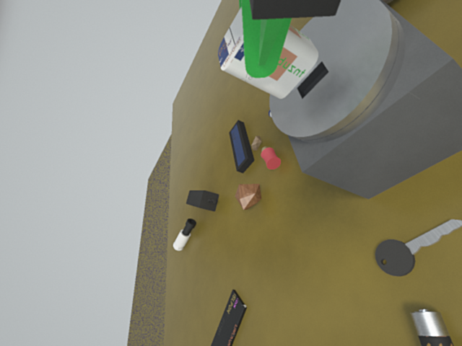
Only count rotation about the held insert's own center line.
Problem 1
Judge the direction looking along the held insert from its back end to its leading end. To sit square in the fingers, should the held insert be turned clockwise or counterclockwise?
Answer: clockwise
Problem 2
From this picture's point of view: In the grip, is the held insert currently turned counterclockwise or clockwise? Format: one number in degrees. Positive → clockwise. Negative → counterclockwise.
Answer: -10
